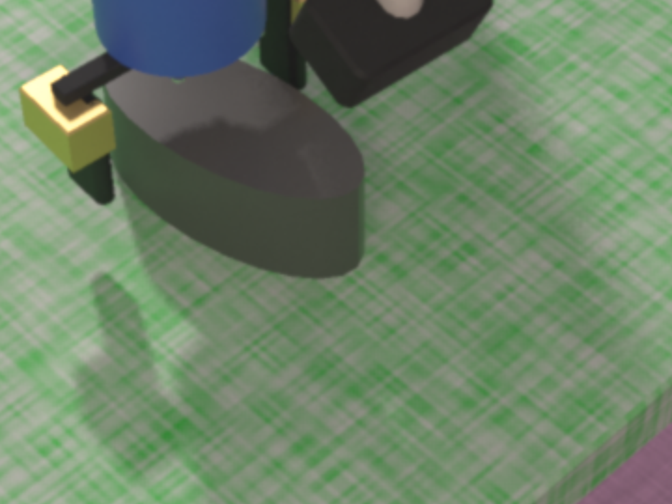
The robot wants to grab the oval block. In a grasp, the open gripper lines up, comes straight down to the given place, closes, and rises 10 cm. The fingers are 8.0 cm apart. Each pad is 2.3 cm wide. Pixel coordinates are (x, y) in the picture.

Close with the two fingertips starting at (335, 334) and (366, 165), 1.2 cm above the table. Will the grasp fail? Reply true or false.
true
